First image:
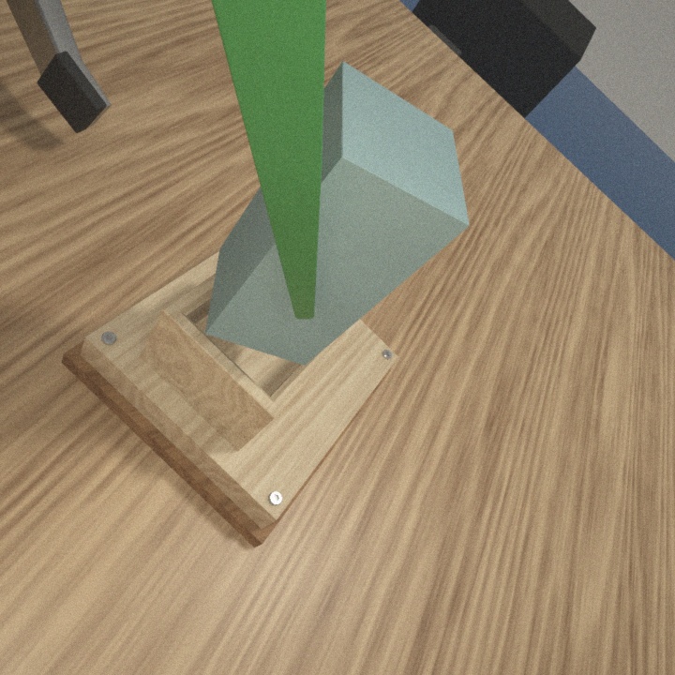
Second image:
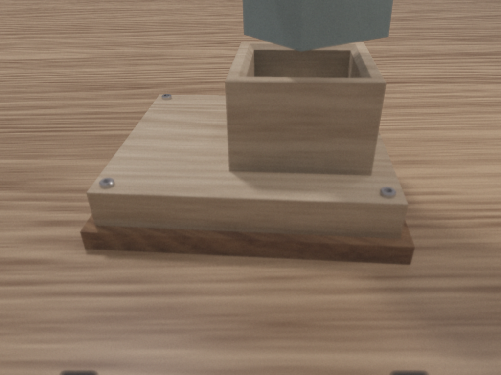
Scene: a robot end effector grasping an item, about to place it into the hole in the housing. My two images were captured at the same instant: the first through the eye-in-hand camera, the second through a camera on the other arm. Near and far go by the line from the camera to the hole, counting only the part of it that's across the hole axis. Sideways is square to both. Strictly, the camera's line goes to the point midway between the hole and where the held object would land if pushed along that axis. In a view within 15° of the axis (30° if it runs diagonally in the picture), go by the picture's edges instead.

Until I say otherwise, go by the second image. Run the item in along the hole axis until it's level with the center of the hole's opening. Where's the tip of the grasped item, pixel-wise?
(311, 61)

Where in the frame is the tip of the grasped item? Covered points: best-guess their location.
(312, 35)

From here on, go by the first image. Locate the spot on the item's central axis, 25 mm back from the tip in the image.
(296, 266)

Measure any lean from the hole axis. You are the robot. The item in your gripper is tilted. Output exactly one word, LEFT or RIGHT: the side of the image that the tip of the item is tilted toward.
LEFT

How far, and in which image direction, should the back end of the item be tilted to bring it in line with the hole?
3° to the left

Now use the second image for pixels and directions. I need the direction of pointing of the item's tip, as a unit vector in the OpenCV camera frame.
[0.04, 0.87, 0.50]

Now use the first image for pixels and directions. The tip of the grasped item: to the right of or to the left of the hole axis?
left

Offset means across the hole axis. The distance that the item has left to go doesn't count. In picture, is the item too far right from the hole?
No

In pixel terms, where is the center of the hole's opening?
(265, 323)

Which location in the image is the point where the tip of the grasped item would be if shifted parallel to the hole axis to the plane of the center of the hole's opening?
(251, 319)

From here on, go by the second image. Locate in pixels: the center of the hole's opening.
(302, 58)

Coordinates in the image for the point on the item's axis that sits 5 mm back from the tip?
(313, 20)

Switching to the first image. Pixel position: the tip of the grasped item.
(261, 306)

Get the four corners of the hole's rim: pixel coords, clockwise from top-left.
(188, 312), (258, 261), (331, 333), (272, 394)

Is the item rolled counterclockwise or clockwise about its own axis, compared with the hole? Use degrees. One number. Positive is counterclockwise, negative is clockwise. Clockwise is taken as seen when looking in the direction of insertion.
+34

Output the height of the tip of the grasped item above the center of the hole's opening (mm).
9.1 mm

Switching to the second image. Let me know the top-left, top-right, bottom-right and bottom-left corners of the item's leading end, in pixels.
(243, 34), (322, 23), (388, 37), (300, 51)

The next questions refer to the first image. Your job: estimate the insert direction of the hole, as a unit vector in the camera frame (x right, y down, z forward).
[-0.49, 0.48, 0.73]

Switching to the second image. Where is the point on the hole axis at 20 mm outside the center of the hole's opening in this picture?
(305, 0)

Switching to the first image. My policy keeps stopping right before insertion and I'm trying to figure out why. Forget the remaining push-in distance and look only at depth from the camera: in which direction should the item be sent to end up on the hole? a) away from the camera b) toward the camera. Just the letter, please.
a

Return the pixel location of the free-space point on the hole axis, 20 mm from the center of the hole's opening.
(288, 294)
